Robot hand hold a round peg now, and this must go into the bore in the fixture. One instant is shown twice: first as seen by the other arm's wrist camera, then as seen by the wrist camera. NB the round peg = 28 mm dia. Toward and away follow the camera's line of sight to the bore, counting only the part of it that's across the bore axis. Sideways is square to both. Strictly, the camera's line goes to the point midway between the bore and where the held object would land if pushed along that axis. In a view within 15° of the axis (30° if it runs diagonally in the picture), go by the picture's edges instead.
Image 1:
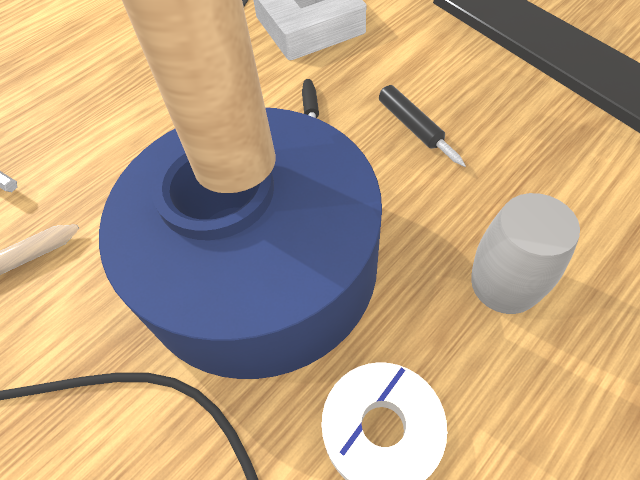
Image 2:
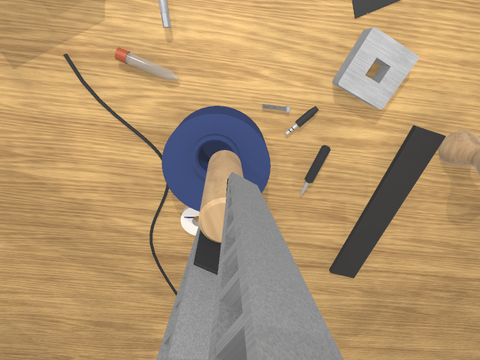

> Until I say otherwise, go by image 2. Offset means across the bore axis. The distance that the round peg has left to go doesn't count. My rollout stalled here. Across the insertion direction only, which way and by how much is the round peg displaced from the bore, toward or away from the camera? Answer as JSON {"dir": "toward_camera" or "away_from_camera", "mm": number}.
{"dir": "away_from_camera", "mm": 3.4}
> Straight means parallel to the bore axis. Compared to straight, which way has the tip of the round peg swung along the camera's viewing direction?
Away from the camera
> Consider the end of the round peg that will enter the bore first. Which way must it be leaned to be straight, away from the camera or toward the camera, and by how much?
Toward the camera, 4°
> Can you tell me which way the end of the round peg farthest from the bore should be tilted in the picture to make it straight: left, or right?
Left
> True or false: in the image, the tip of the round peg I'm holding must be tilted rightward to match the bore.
True
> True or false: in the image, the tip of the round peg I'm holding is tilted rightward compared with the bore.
False
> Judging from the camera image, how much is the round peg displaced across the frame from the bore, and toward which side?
8.7 mm toward the right
